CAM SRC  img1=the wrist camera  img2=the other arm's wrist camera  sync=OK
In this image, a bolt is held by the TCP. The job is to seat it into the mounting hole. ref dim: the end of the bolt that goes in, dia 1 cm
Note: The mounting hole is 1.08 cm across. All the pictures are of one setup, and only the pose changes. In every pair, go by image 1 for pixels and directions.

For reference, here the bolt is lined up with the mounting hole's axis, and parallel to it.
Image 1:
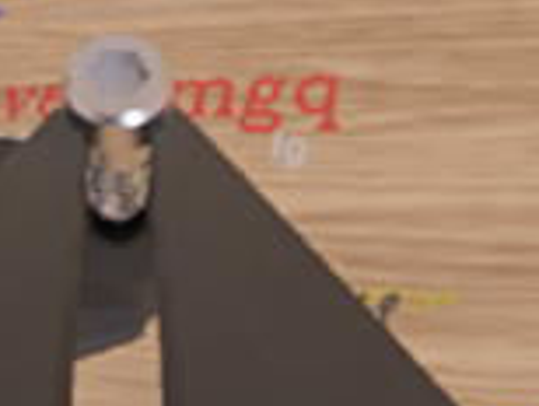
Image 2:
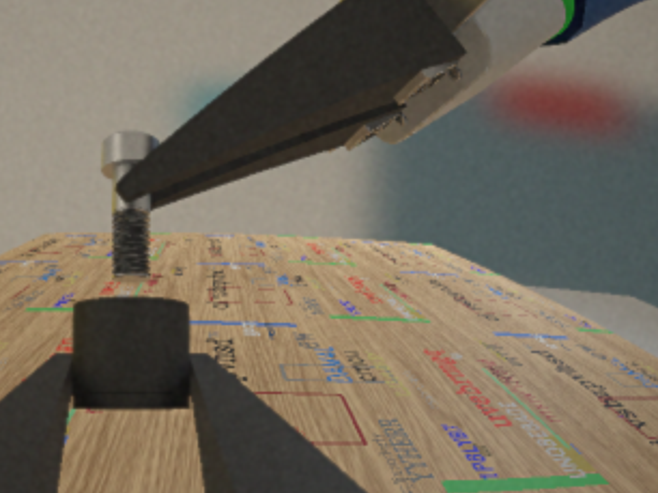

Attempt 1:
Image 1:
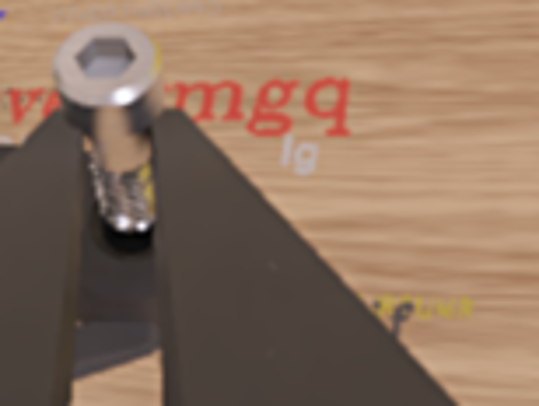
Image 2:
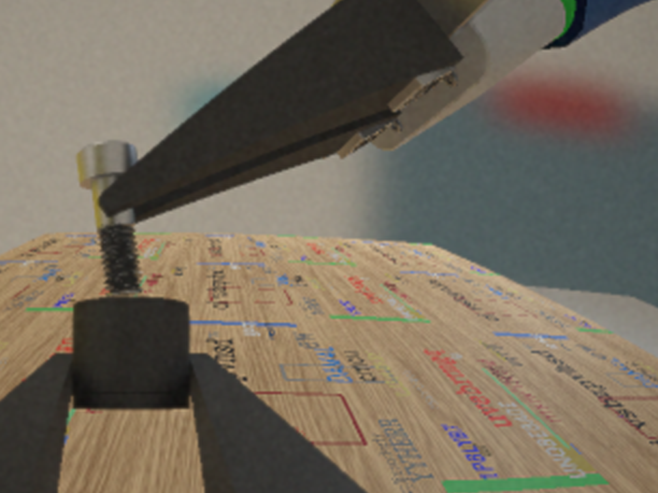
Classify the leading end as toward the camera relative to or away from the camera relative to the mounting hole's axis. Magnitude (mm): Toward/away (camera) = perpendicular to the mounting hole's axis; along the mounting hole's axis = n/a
1.6 mm away

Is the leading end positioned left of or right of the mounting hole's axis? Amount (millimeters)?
0.0 mm

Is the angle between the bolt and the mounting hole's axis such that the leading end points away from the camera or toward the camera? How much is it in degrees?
7.8 deg toward
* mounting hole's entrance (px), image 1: [131, 221]
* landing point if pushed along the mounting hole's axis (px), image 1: [131, 213]

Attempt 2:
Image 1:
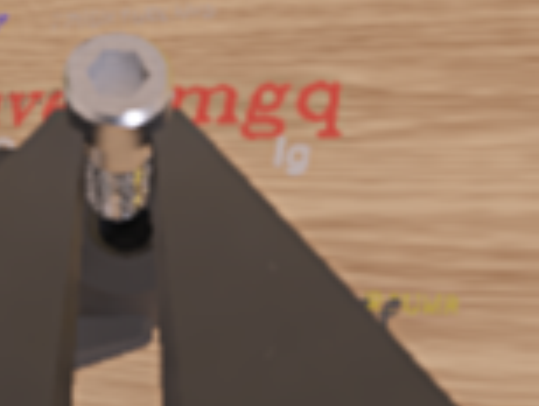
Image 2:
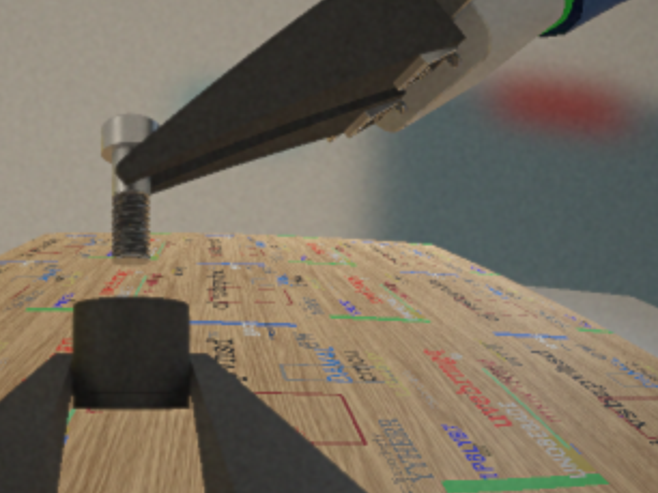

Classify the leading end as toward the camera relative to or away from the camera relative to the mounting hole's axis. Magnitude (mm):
0.2 mm away

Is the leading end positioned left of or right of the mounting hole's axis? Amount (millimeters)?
1.6 mm left

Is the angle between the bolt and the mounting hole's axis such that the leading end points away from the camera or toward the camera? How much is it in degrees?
0.0 deg
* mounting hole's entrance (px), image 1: [126, 220]
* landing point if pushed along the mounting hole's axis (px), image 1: [117, 219]

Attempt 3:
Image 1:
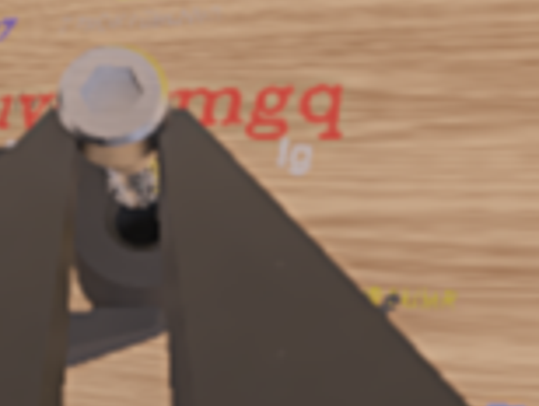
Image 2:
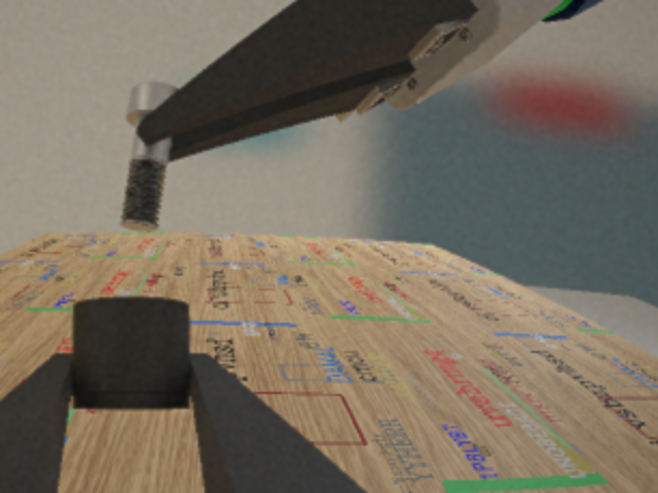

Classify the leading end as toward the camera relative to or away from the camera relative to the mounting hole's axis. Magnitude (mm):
1.8 mm toward

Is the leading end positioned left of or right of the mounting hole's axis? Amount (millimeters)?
1.2 mm left

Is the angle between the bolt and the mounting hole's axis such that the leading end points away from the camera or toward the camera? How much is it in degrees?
8.6 deg away
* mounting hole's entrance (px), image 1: [141, 217]
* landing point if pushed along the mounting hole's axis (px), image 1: [135, 226]
